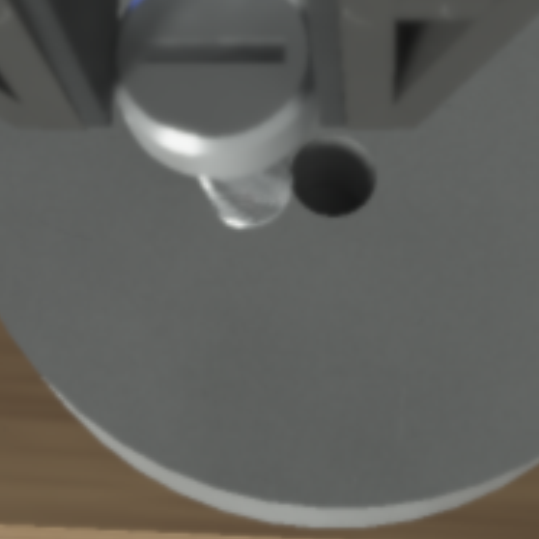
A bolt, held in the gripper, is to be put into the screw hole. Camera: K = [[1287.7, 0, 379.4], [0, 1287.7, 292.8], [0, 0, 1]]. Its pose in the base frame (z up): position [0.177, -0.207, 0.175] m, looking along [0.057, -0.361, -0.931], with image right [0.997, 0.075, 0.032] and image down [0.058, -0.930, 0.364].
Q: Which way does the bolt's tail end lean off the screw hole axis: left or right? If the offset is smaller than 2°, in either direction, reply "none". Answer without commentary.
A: left
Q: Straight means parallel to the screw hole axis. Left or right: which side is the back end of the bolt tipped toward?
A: Left
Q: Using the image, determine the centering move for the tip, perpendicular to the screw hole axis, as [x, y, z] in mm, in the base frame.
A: [7.8, 6.4, -4.9]
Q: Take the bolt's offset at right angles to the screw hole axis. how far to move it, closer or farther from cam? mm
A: farther, 8 mm
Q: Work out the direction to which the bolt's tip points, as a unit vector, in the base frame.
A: [0.07, -0.61, -0.79]
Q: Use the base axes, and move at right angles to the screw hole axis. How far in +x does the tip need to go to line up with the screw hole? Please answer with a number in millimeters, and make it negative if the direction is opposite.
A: 8
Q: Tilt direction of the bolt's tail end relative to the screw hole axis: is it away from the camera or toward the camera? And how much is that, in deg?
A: 0.2° away
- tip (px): (249, 188)
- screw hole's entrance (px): (333, 175)
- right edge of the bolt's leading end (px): (291, 188)
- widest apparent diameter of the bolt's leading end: 84 px
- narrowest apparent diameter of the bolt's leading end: 78 px
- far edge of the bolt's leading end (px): (250, 149)
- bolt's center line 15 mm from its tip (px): (231, 121)
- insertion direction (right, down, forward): [-0.07, 0.28, 0.96]
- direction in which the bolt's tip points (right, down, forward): [0.00, 0.28, 0.96]
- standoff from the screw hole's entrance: 16 mm
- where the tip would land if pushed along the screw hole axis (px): (253, 243)
